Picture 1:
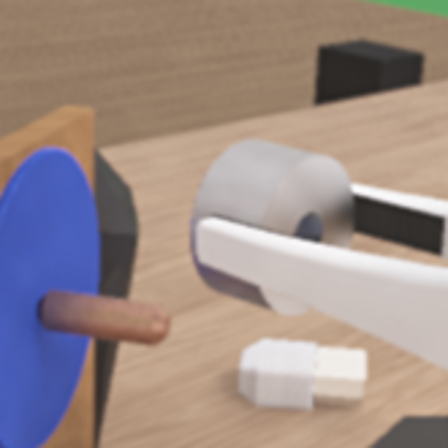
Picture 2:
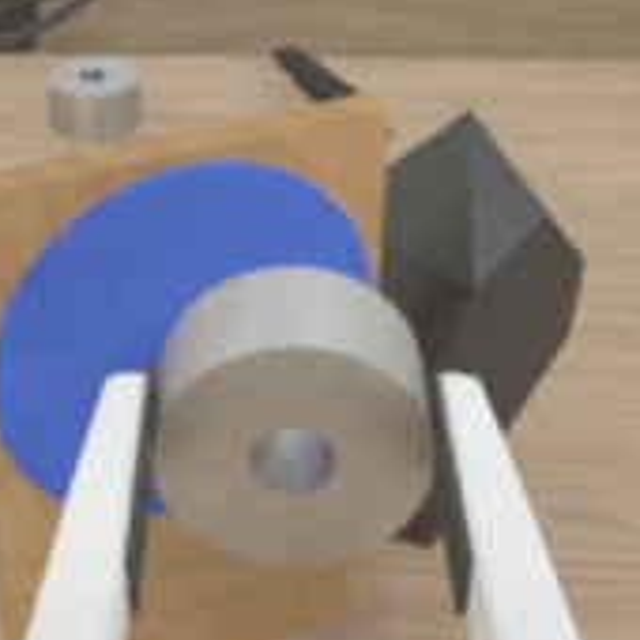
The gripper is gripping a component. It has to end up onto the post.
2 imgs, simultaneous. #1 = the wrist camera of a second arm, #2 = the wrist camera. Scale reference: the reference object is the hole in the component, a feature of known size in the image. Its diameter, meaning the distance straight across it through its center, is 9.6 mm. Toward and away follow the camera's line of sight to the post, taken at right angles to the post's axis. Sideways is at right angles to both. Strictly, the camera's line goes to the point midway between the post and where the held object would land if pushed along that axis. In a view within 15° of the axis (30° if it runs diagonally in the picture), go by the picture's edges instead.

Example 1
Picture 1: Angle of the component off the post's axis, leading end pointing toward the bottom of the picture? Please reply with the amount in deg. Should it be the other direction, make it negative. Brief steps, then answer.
Leading end at [242, 217]
10 mm back along its center line: [282, 229]
If it were straight, that would be at [291, 224]
The difference has a component of 6.9 px toward the bottom of the picture
At about 5.13 px/mm, that's 6.9 / 5.13 = 1.3 mm
Its back end leans asin(1.3 / 10) = 7° that way, so its leading end points toward the top of the picture
Final answer: -7
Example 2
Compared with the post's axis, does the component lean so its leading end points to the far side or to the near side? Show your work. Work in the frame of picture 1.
If it were straight, the component would be seen about 77° from end-on
It's seen about 53° from end-on
Its back end leans 77 - 53 = 24° to the near side, so its leading end points to the far side
Final answer: Far side
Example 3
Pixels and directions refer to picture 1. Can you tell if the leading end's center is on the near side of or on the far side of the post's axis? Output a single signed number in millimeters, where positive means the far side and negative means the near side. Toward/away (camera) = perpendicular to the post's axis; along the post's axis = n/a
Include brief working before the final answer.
Picture 1: leading end at [242, 217], post at [167, 327]
Picture 2: leading end at [290, 376], post at [250, 463]
Let g be the gap along the axis, d the offset away from picture 1's camera, and s the offset downward in picture 1
s ≈ -24.1 mm
In picture 1 it looks 11.5 mm out along the axis: 0.96 g + 0.27 d + 0.01 s = 11.5
In picture 2 it looks 10.0 mm across the axis (right is positive): 0.68 d - 0.73 s = 10.0
Solving: g = 15.4 mm, d = -11.2 mm
Final answer: -11.2
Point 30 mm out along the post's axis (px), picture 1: [308, 347]
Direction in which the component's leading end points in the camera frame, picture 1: [-0.84, -0.28, 0.47]
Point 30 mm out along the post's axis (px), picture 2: [352, 606]
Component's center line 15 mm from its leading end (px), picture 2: [292, 455]
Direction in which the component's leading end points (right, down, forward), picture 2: [0.02, -0.56, 0.83]
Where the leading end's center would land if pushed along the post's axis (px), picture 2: [237, 312]
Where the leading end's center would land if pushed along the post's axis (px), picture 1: [167, 207]
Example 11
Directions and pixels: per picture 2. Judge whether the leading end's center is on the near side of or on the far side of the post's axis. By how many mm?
Near side, 24.2 mm
